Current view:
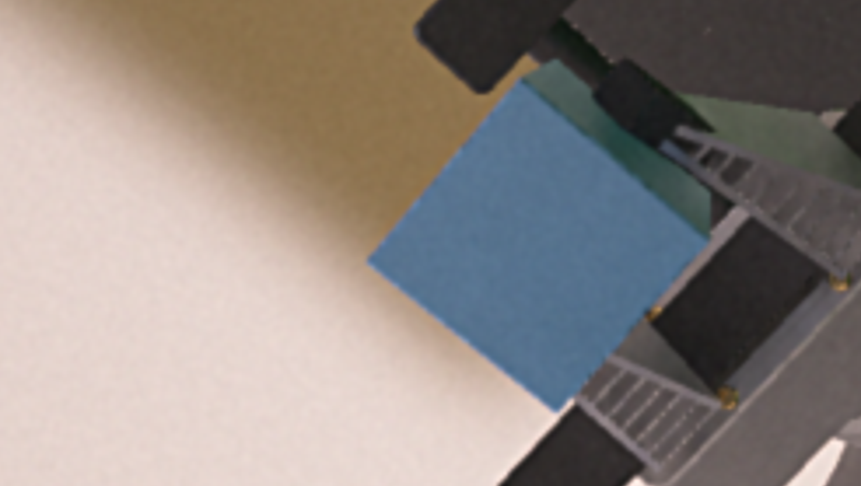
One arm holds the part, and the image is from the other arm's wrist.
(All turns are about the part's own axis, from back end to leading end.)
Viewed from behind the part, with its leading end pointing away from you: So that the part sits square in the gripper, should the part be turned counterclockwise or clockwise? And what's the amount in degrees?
counterclockwise, 2°
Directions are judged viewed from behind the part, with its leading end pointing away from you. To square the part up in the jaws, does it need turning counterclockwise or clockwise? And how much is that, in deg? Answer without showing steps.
counterclockwise, 2°
